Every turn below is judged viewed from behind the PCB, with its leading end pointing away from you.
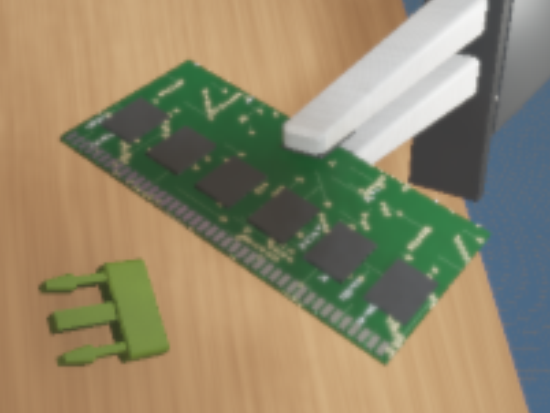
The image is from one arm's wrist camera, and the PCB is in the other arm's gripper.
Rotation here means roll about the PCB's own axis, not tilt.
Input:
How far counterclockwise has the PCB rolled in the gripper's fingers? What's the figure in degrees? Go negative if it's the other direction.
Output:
18
